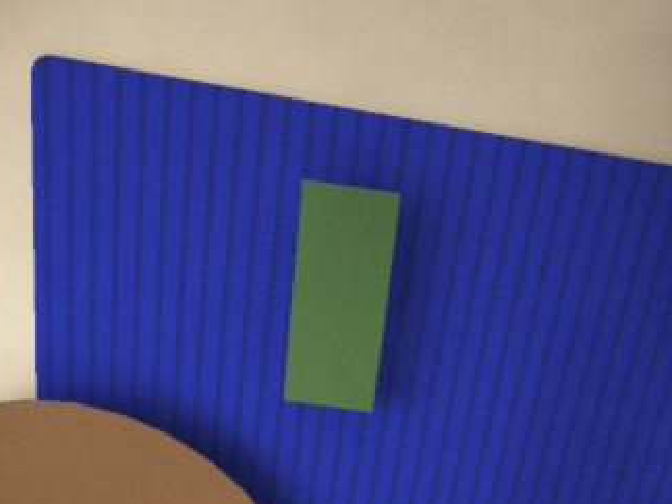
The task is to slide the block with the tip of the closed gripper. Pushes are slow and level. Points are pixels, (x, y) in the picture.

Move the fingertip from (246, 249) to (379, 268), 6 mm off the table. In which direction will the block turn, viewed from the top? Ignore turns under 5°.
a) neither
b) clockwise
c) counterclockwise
b
